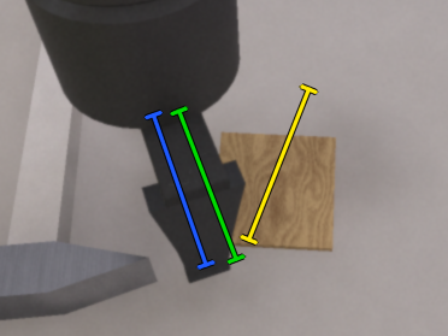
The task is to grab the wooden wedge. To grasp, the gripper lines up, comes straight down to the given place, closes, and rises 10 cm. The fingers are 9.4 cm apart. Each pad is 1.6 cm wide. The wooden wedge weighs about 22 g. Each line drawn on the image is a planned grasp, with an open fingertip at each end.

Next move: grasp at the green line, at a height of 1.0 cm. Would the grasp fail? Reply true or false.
true
